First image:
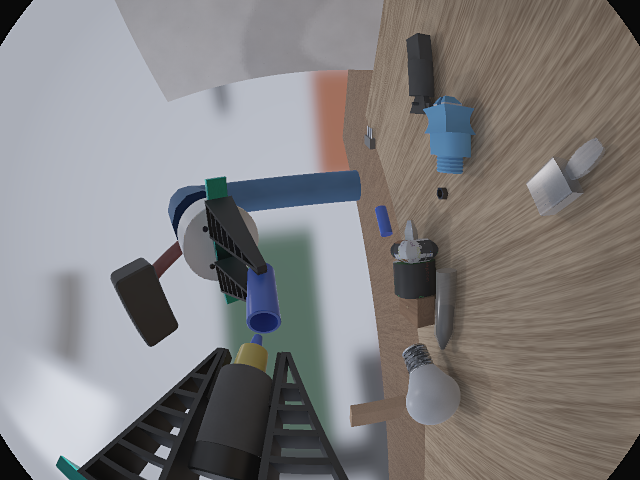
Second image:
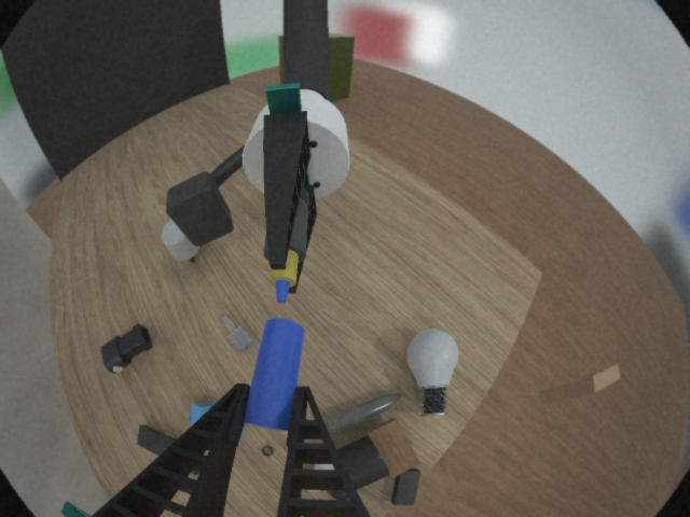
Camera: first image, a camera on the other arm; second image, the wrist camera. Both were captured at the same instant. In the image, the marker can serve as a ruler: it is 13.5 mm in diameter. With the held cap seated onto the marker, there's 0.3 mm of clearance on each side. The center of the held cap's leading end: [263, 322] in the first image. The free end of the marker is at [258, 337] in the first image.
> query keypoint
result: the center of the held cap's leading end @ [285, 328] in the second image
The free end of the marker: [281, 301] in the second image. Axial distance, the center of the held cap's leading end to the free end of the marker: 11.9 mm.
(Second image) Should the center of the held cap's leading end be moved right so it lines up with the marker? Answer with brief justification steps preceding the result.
Leading end at [285, 328], marker at [281, 301]
Gap along the axis ≈ 11.9 mm
Pushed straight on, it lands at [285, 301]
Its miss has a component of 4.5 px right
Scale that way ≈ 2.27 px/mm
Offset = 4.5 / 2.27 = 2.0 mm
Final answer: No

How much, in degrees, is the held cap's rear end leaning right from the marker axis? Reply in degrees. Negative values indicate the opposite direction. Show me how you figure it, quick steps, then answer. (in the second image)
Leading end at [285, 328]
30 mm back along its center line: [272, 397]
If it were straight, that would be at [284, 399]
The difference has a component of 12.1 px left
At about 2.61 px/mm, that's 12.1 / 2.61 = 4.6 mm
Its rear end leans asin(4.6 / 30) = 9° that way, so its leading end points right
Final answer: -9

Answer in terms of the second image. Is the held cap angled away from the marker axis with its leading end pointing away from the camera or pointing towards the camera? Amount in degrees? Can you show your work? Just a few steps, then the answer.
If it were straight, the held cap would be seen about 76° from end-on
It's seen about 65° from end-on
Its rear end leans 76 - 65 = 11° towards the camera, so its leading end points away from the camera
Final answer: Away, 11°
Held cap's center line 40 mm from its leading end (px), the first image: [261, 275]
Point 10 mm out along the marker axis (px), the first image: [262, 322]
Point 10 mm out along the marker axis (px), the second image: [280, 323]
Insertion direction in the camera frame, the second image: [-0.05, -0.87, 0.50]
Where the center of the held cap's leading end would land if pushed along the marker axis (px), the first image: [259, 340]
